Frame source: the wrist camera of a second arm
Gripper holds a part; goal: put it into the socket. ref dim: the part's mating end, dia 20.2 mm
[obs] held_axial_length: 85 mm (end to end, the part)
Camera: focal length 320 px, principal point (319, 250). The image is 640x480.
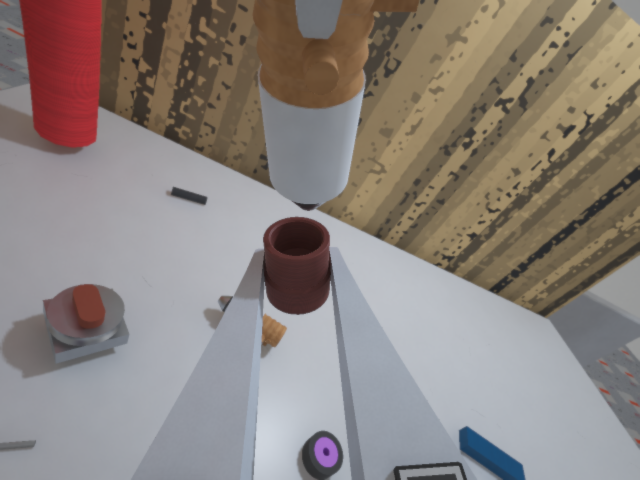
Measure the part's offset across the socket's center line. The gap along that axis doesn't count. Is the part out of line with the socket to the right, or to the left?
right
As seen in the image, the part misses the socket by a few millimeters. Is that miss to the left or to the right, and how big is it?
To the right, 5 mm
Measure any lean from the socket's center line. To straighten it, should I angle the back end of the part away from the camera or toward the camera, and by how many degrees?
Away from the camera, 16.4 degrees
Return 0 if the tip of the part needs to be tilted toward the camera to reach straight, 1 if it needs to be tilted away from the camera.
0
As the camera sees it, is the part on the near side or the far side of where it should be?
the far side
